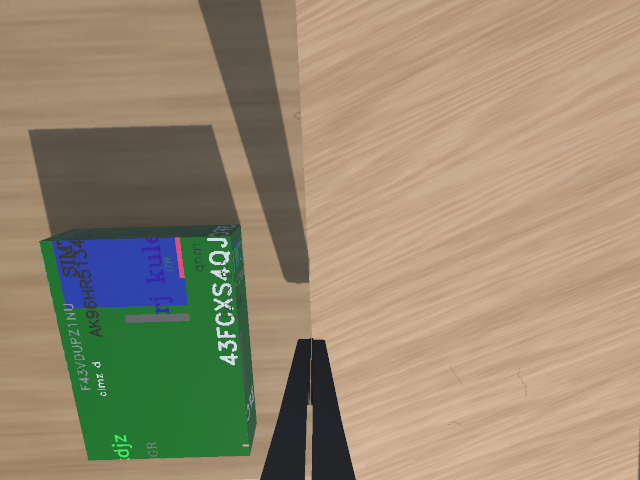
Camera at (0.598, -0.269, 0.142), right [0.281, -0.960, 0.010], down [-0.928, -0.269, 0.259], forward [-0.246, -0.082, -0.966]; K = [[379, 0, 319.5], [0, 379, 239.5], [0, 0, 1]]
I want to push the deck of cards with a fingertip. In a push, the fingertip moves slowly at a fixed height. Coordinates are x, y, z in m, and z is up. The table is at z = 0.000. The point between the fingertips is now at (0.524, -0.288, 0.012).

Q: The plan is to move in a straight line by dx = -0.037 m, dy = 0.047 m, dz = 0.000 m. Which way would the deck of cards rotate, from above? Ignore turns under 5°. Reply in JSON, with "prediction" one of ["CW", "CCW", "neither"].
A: {"prediction": "CW"}
